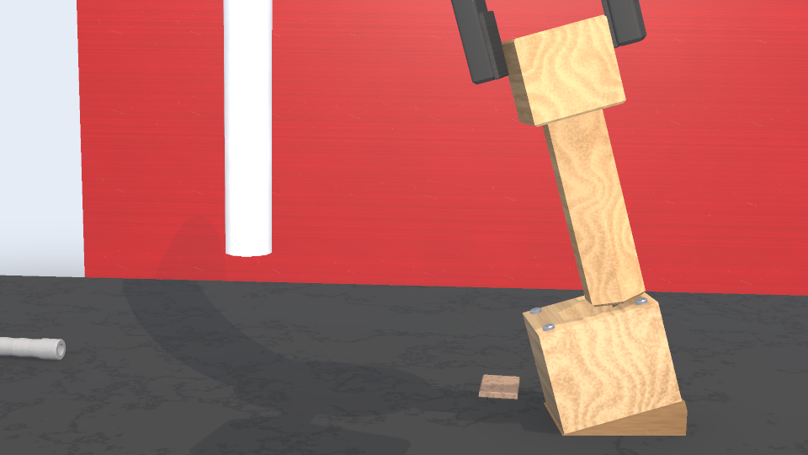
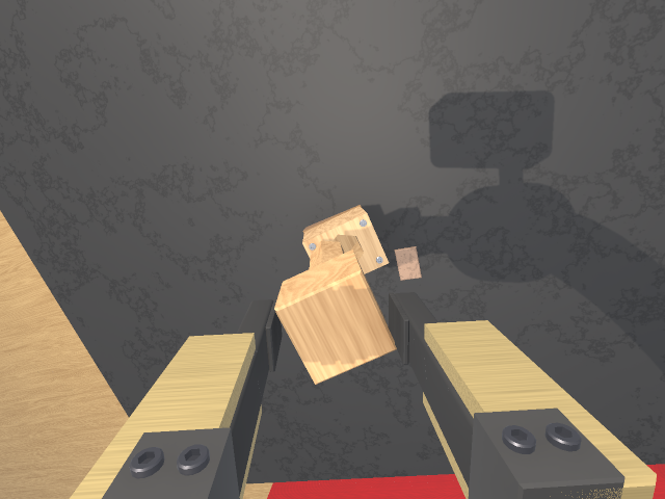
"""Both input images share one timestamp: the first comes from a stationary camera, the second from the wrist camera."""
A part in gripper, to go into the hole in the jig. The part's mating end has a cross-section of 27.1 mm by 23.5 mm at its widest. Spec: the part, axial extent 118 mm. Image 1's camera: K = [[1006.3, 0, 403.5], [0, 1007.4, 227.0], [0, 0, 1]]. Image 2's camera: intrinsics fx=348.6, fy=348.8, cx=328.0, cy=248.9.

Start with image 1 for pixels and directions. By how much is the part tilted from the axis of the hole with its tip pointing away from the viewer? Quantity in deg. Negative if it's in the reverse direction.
0
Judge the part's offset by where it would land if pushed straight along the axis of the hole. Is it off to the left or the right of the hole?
right
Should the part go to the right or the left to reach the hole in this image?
The left
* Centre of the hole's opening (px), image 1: (587, 308)
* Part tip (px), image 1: (615, 297)
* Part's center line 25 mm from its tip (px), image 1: (602, 242)
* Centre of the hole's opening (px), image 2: (345, 251)
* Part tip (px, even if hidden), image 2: (328, 256)
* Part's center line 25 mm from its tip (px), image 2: (330, 266)
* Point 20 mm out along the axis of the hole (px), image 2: (347, 258)
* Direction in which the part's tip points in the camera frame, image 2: [-0.03, -0.23, 0.97]
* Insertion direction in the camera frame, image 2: [-0.03, -0.23, 0.97]
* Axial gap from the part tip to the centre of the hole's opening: 2.1 mm
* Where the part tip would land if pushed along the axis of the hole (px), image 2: (328, 255)
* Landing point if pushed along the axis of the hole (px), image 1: (616, 301)
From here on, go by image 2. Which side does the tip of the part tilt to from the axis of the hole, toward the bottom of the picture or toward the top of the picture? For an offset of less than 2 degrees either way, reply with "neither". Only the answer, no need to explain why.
neither
